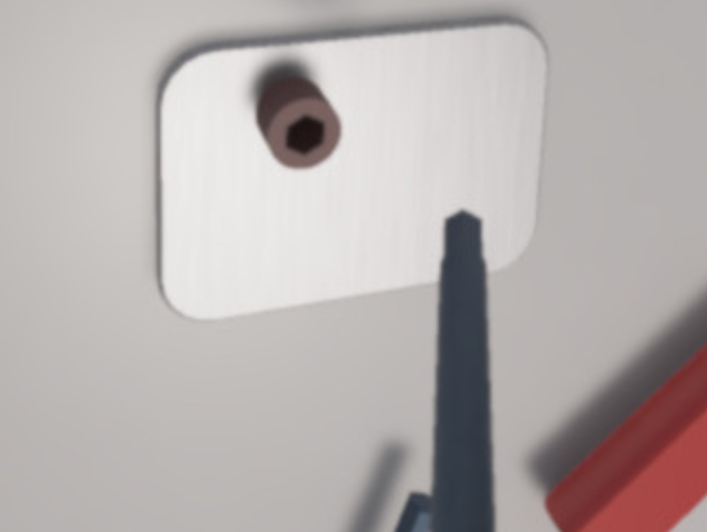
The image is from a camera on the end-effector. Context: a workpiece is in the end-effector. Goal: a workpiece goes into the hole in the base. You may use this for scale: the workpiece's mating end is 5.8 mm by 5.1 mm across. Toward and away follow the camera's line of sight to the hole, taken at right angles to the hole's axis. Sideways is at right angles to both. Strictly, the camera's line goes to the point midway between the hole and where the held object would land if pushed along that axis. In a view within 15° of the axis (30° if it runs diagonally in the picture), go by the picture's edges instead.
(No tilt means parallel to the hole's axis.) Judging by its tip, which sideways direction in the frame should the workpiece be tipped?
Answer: Left
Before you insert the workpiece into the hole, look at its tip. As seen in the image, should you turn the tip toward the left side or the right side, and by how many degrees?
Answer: The left side, 16.8 degrees
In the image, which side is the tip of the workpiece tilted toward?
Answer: Right
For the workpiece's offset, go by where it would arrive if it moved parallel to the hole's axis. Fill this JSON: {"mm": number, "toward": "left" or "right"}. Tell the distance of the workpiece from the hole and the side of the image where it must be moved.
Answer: {"mm": 10.4, "toward": "left"}
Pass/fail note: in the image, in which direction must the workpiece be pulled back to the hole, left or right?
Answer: Left
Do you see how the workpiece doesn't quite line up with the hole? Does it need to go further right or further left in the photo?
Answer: It needs to go further left.
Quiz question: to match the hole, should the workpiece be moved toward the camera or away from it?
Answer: Toward it
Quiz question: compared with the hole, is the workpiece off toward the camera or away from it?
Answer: Away from it
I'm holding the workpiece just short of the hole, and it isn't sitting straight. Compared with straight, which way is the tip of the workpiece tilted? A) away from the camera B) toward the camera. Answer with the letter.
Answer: A
